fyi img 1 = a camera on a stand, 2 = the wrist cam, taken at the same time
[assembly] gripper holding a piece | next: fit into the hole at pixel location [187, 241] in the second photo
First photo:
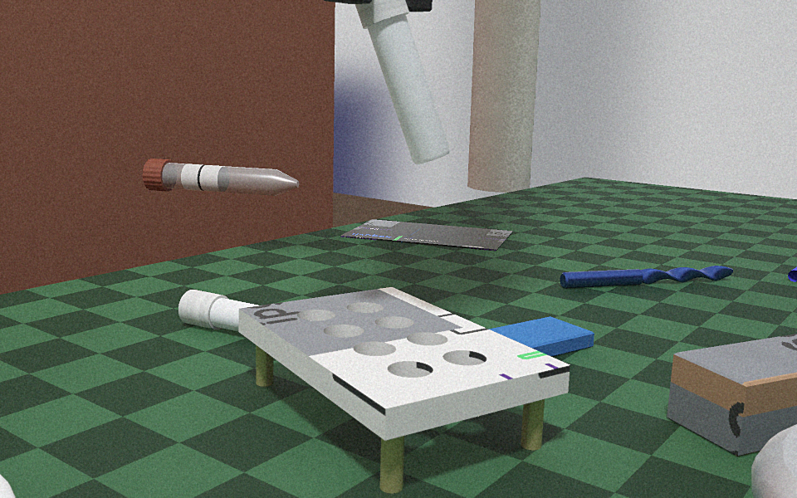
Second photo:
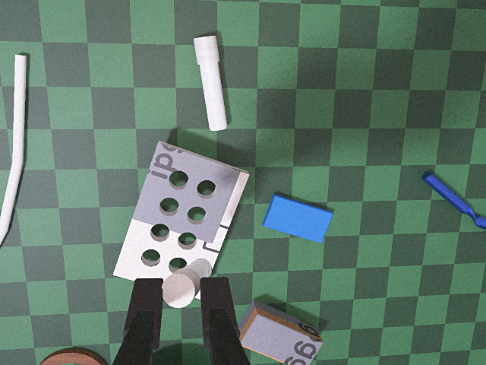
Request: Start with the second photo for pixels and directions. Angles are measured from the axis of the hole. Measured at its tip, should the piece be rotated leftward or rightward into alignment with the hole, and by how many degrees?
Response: Leftward, 11°
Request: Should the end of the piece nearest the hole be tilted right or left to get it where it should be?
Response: left
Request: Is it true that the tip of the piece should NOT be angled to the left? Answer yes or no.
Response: no
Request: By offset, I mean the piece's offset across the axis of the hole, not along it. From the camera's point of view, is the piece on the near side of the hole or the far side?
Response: The near side.
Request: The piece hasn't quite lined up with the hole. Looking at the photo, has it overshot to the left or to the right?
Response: It has overshot to the right.
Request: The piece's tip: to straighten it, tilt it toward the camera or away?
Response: Toward, by 18°.
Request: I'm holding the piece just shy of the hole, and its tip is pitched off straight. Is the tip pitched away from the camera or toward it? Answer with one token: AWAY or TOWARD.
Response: AWAY
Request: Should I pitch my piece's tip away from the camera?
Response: No.
